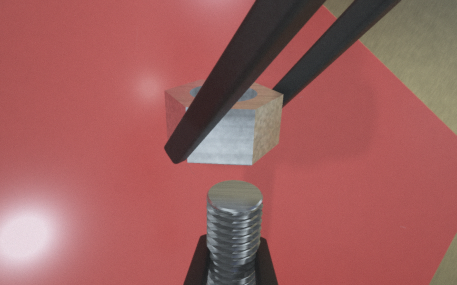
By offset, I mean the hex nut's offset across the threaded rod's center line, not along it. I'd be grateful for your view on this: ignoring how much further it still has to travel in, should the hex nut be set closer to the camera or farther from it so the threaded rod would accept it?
closer
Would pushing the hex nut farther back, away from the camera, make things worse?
Yes
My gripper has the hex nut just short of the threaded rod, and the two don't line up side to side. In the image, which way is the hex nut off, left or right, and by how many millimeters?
Left, 3.7 mm
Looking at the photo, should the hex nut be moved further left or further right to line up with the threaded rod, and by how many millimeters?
Further right, 3.7 mm
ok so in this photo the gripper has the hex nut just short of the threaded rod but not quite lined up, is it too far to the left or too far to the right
too far to the left
